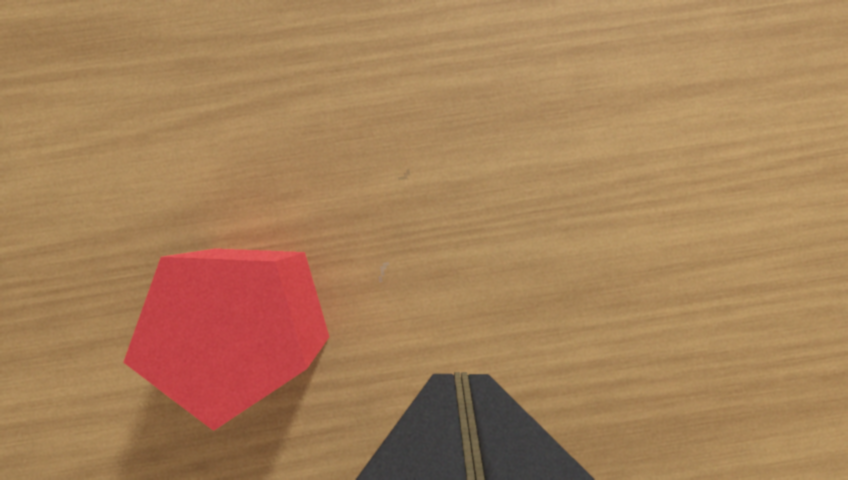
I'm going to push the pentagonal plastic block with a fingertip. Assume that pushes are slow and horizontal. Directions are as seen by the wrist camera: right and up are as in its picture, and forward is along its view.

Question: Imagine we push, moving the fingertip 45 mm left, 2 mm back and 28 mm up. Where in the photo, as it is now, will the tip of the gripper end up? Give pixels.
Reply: [234, 251]

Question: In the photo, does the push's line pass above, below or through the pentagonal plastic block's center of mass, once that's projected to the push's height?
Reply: Above it

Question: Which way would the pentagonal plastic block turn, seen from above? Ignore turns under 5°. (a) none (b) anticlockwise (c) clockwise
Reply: b
